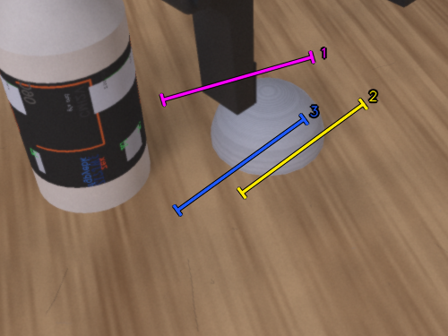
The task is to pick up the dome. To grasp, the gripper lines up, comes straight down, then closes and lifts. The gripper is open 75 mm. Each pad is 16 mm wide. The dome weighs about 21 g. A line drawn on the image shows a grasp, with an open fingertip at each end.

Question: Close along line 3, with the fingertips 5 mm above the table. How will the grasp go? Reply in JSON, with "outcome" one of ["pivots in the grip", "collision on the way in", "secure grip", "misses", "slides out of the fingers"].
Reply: {"outcome": "collision on the way in"}
